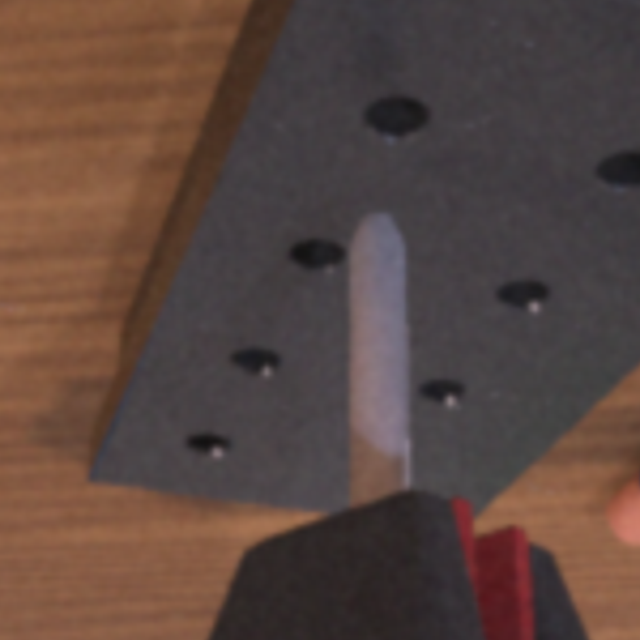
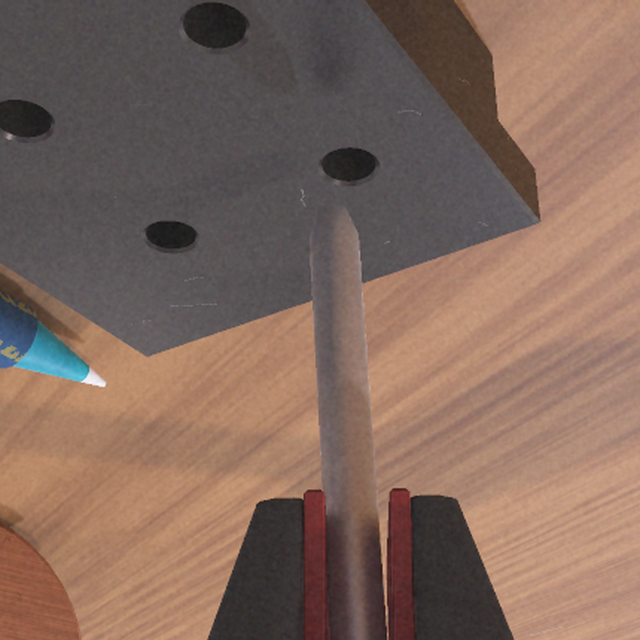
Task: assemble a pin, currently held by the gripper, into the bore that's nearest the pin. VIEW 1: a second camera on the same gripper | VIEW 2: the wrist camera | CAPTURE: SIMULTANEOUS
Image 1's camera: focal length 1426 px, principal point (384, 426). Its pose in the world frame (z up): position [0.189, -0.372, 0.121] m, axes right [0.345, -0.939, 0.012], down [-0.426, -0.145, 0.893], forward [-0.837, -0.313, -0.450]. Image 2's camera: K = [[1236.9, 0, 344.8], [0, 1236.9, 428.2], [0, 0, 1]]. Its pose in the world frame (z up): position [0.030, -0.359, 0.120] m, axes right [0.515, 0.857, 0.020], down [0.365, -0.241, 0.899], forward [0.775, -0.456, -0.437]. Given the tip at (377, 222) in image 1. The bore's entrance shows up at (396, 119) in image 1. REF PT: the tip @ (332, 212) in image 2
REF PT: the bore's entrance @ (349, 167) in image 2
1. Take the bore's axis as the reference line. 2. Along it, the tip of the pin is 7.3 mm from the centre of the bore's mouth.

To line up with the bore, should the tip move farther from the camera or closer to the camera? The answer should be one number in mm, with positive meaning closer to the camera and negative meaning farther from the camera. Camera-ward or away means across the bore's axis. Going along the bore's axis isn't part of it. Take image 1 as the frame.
3.3
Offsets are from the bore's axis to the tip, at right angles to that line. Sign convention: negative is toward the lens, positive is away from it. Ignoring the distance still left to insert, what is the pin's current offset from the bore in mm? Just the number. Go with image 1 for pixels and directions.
3.3
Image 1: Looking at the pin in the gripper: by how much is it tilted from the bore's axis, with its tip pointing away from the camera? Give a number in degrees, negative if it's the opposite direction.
2
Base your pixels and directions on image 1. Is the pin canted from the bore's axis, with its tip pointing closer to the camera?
No
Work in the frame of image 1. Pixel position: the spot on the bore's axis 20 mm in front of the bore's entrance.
(401, 344)
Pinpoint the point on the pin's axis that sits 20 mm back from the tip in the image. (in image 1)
(379, 451)
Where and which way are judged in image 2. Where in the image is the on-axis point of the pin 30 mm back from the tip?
(353, 549)
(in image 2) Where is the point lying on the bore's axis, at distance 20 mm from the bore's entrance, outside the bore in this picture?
(354, 363)
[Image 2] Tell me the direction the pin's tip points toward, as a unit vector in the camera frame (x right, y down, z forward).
[-0.06, -0.91, 0.41]
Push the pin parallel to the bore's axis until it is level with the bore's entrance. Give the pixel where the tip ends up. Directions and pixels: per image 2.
(331, 144)
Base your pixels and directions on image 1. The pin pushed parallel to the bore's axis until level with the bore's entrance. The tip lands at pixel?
(376, 146)
